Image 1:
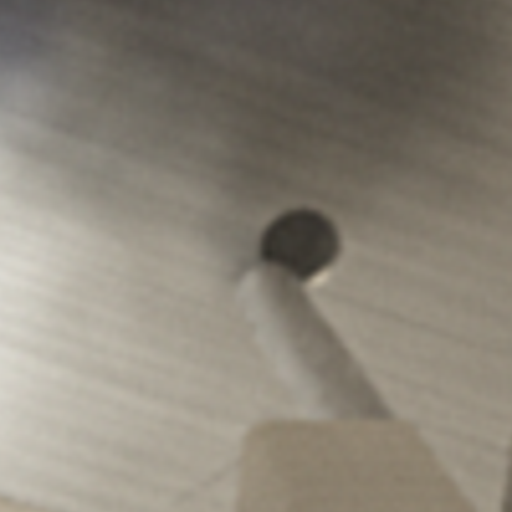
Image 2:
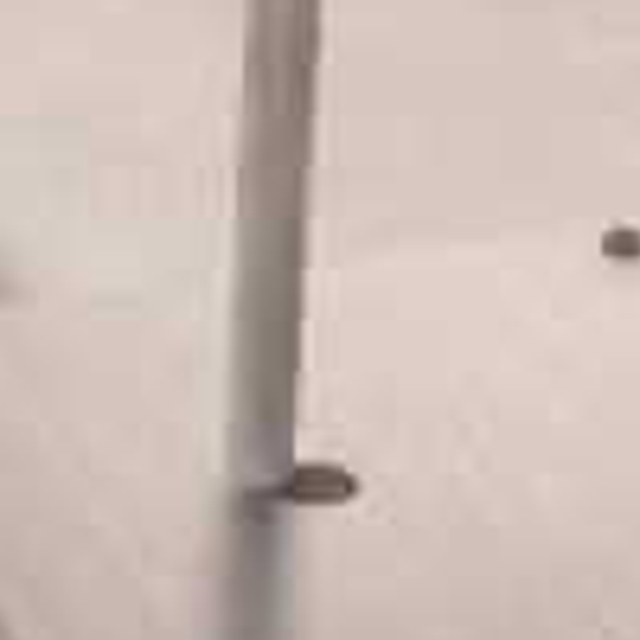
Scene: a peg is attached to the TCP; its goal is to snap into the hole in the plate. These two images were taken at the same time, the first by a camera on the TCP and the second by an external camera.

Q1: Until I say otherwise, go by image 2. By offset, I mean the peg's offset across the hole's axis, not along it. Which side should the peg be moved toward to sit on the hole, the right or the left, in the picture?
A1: right
